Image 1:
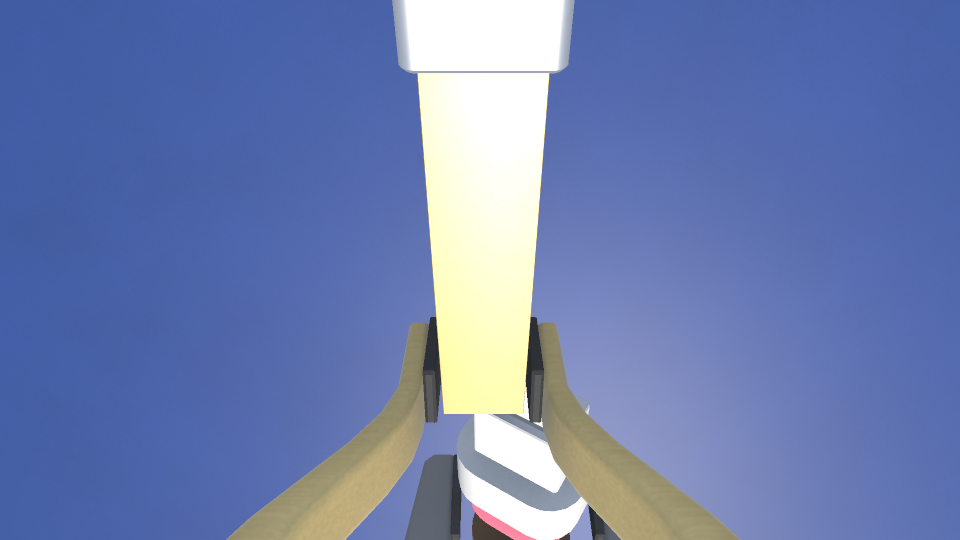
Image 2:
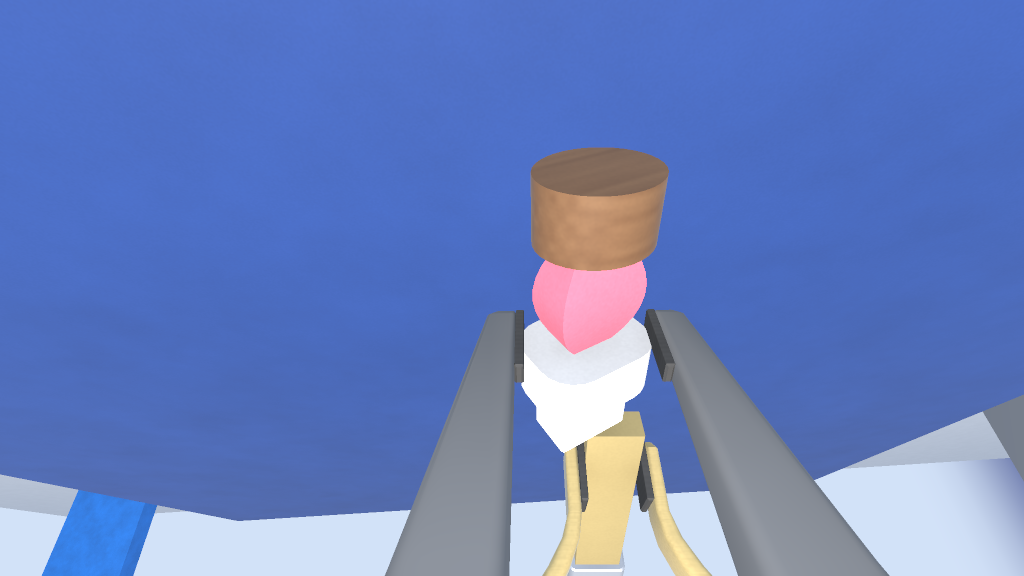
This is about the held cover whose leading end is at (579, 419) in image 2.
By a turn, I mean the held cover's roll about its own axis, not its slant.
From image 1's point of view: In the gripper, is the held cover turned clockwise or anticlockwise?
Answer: clockwise

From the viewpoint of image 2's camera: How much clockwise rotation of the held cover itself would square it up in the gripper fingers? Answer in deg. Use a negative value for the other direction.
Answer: 31.5

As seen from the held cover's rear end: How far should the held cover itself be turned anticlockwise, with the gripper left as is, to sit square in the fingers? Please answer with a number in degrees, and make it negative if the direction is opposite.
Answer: -31.5
